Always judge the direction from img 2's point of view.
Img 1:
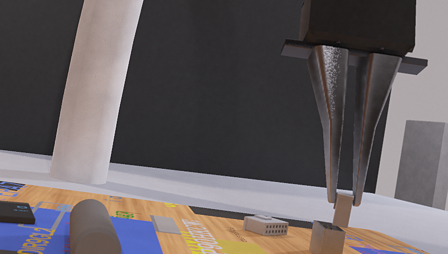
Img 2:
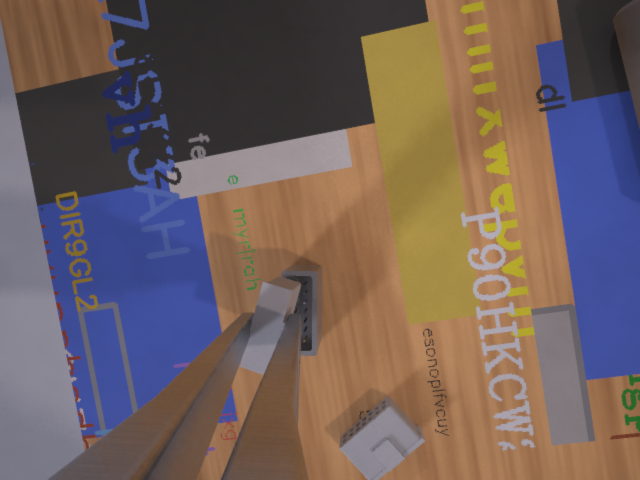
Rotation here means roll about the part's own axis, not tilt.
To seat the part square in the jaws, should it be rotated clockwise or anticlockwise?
Anticlockwise
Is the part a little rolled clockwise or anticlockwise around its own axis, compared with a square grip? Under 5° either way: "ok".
Clockwise
